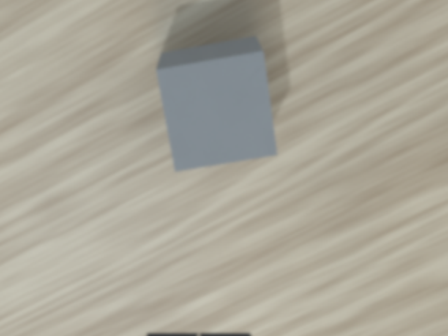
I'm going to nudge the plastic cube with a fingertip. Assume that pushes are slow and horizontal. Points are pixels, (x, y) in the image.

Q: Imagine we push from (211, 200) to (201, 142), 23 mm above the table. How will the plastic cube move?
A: It slides, and turns clockwise by about 10° (seen from above).
